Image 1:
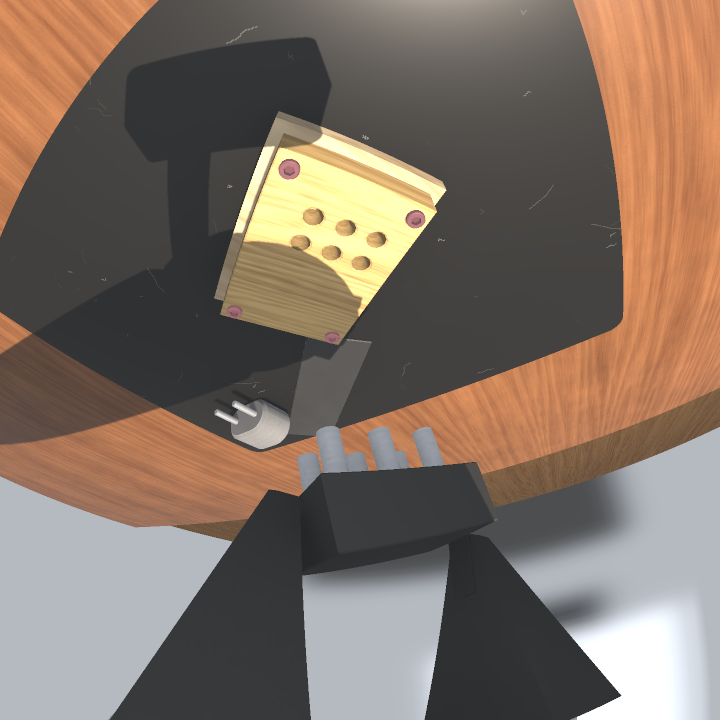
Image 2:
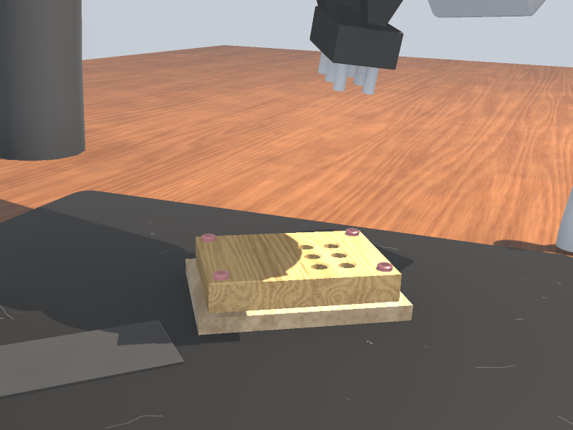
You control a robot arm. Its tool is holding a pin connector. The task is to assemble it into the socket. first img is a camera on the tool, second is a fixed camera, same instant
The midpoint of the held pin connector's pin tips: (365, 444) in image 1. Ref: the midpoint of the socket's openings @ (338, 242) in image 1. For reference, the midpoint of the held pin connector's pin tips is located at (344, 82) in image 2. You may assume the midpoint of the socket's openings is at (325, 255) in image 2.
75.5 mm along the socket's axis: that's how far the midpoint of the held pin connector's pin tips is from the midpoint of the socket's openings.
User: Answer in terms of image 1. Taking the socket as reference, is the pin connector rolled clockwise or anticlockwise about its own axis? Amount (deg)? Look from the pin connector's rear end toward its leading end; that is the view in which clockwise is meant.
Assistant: 0 degrees

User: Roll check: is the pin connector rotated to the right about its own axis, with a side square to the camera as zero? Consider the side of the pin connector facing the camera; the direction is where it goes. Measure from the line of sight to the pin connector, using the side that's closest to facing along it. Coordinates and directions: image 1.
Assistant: Yes

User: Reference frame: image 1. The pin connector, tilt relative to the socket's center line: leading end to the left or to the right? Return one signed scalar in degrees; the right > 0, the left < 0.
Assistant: -10

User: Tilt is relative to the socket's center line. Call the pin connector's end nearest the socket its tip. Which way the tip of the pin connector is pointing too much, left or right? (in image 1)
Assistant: It points too much to the left.
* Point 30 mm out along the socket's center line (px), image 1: (339, 302)
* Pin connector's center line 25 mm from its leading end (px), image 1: (395, 551)
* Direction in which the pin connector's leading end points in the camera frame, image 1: [-0.24, -0.78, 0.58]
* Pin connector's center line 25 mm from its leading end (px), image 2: (357, 19)
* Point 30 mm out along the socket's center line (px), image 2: (328, 189)
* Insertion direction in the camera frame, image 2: [-0.03, 0.95, 0.30]
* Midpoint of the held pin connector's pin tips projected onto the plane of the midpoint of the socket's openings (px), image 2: (334, 257)
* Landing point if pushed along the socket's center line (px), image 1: (351, 239)
